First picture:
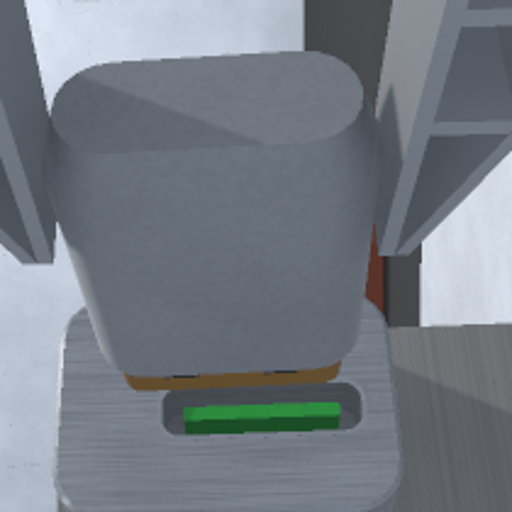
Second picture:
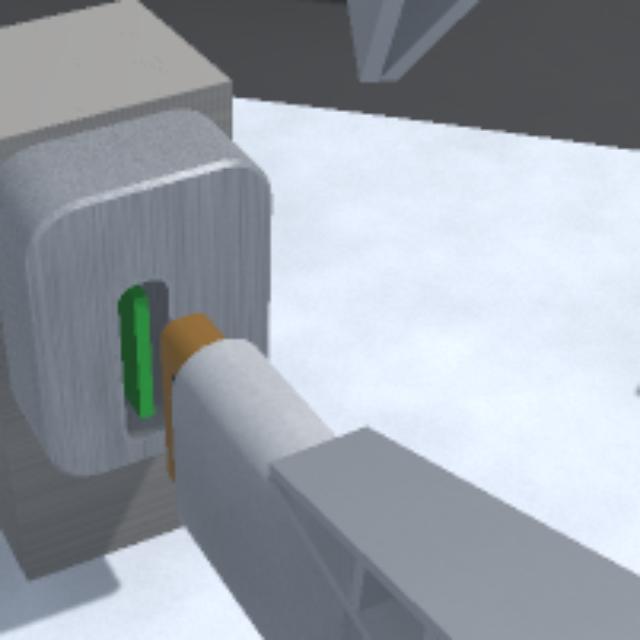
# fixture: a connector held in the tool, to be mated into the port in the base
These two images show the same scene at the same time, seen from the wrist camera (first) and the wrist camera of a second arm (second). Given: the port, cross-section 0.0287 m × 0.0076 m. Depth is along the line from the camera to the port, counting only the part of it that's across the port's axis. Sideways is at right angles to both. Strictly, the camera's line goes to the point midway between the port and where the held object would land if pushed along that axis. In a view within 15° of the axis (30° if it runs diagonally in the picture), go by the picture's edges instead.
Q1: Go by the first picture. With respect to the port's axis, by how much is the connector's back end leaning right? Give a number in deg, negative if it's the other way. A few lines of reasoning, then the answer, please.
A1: Tip at (232, 364)
30 mm back along its center line: (218, 224)
If it were straight, that would be at (225, 225)
The difference has a component of 7.0 px left
At about 9.56 px/mm, that's 7.0 / 9.56 = 0.7 mm
Its back end leans asin(0.7 / 30) = 1° that way, so its tip points right
Answer: -1

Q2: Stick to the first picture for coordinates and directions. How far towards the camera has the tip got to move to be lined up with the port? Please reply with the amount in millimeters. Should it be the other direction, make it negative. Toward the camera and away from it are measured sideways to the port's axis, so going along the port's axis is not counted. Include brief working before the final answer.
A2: The first picture: tip at (232, 364), port at (261, 408)
The second picture: tip at (187, 399), port at (146, 362)
Let g be the gap along the axis, d the offset away from the first picture's camera, and s the offset to the right in the first picture
s ≈ -3.9 mm
In the first picture it looks 5.8 mm out along the axis: 0.44 g + 0.9 d + 0.03 s = 5.8
In the second picture it looks 7.1 mm out along the axis: 0.71 g + 0.3 d + 0.64 s = 7.1
Solving: g = 13.5 mm, d = 0.0 mm
Answer: 0.0
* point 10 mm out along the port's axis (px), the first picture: (261, 375)
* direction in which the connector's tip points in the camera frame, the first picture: [0.06, 0.49, 0.87]
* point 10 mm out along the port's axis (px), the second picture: (176, 404)
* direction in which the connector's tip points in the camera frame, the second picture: [-0.41, -0.47, 0.79]
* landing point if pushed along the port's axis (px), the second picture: (145, 342)
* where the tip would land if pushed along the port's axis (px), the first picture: (234, 410)
